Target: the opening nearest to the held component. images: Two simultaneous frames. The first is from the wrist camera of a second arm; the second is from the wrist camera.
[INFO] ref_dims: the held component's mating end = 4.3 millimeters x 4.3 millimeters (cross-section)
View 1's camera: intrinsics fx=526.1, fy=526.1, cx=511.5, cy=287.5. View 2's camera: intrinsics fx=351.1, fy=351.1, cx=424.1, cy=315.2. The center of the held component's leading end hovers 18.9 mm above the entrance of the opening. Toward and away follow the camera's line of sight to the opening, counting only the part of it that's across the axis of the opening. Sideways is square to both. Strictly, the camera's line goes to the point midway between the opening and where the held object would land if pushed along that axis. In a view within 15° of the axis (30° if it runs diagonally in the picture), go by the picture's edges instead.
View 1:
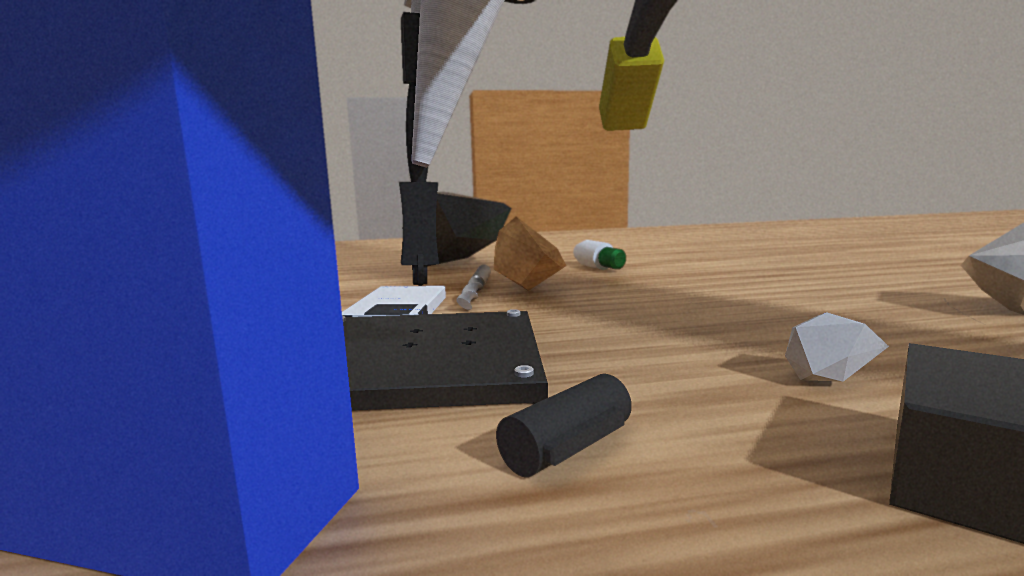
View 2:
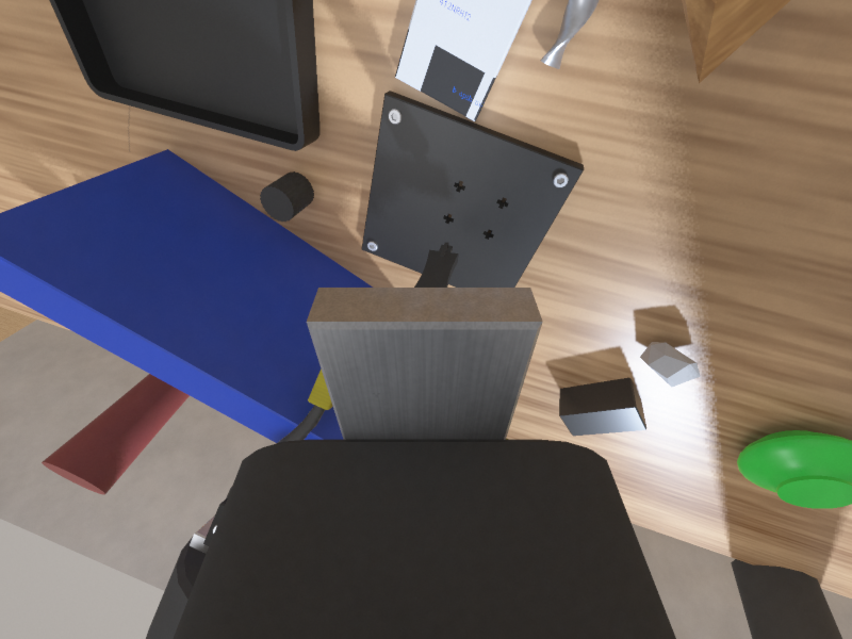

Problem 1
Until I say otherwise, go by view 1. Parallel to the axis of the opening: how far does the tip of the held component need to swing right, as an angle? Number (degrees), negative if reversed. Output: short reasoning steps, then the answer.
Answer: Tip at (420,284)
50 mm back along its center line: (417,106)
If it were straight, that would be at (408,106)
The difference has a component of 8.7 px right
At about 3.7 px/mm, that's 8.7 / 3.7 = 2.4 mm
Its back end leans asin(2.4 / 50) = 3° that way, so its tip points left
Answer: +3
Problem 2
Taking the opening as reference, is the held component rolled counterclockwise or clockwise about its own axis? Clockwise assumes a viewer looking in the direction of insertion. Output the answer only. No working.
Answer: counterclockwise
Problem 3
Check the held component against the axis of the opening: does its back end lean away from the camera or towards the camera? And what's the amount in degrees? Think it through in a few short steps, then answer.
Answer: If it were straight, the held component would be seen about 78° from end-on
It's seen about 77° from end-on
Its back end leans 78 - 77 = 1° towards the camera, so its tip points away from the camera
Answer: 1 deg towards
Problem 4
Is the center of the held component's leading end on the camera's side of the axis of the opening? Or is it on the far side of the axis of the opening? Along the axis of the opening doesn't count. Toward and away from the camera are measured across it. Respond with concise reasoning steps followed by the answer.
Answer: View 1: tip at (420,284), opening at (409,344)
View 2: tip at (446,246), opening at (448,218)
Let g be the gap along the axis, d the offset away from view 1's camera, and s the offset to the right in view 1
s ≈ 4.2 mm
In view 1 it looks 17.5 mm out along the axis: 0.95 g + 0.31 d = 17.5
In view 2 it looks 9.2 mm out along the axis: 0.49 g - 0.84 d - 0.25 s = 9.2
Solving: g = 18.8 mm, d = -1.2 mm
Answer: camera's side
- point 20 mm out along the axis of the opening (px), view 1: (405,280)
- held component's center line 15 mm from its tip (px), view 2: (438,270)
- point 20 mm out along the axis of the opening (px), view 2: (436,242)
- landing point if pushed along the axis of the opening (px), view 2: (457,224)
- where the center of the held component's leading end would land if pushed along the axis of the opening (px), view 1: (423,345)
